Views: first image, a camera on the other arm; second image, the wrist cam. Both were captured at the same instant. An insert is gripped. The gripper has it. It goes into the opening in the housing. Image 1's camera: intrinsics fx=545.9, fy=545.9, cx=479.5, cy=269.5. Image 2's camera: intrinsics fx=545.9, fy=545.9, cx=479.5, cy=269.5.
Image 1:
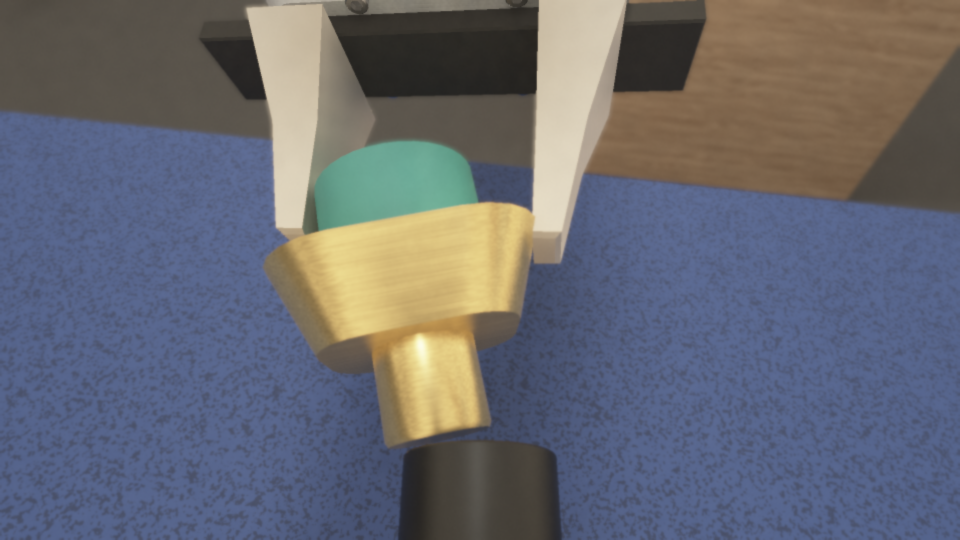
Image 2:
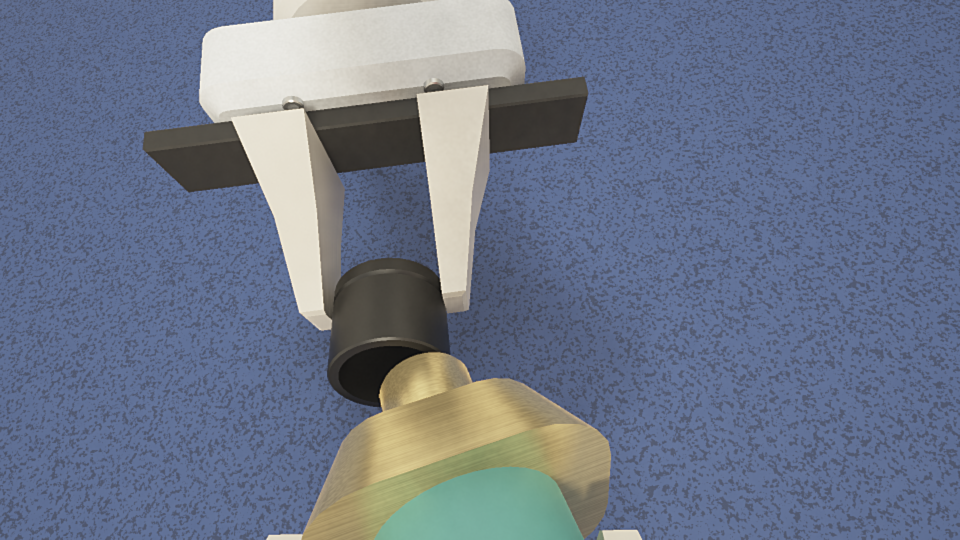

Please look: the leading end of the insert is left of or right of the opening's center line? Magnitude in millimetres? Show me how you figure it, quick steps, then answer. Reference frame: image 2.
Tip at (424, 384), opening at (390, 376)
Gap along the axis ≈ 3.1 mm
Pushed straight in, it lands at (423, 372)
Its miss has a component of 33.3 px right
Scale that way ≈ 4.75 px/mm
Offset = 33.3 / 4.75 = 7.0 mm
Answer: 7.0 mm right
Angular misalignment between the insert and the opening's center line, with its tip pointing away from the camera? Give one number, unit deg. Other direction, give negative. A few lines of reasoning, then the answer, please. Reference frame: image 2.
If it were straight, the insert would be seen about 58° from end-on
It's seen about 48° from end-on
Its rear end leans 58 - 48 = 10° toward the camera, so its tip points away from the camera
Answer: 10
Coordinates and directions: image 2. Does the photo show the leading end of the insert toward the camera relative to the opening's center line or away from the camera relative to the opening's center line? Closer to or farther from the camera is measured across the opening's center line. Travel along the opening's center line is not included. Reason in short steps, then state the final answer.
Image 2: tip at (424, 384), opening at (390, 376)
Image 1: tip at (439, 437), opening at (479, 456)
Let g be the gap along the axis, d the offset away from image 2's camera, and s the offset to the right in image 2
s ≈ 7.0 mm
In image 2 it looks 2.0 mm out along the axis: 0.83 g + 0.55 d - 0.02 s = 2.0
In image 1 it looks 3.0 mm out along the axis: 0.98 g - 0.18 d - 0.03 s = 3.0
Solving: g = 3.1 mm, d = -0.8 mm
Answer: Toward
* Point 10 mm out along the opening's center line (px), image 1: (479, 398)
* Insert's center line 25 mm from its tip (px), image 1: (415, 304)
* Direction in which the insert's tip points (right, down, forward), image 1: [0.21, 0.92, -0.34]
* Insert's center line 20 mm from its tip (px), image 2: (449, 464)
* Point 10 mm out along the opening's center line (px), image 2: (390, 418)
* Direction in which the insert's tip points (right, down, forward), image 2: [-0.30, -0.56, 0.77]
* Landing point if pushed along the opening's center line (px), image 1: (439, 456)
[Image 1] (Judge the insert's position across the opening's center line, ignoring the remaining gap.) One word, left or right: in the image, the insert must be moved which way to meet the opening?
right
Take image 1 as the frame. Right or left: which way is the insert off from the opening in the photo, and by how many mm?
Left, 7.1 mm
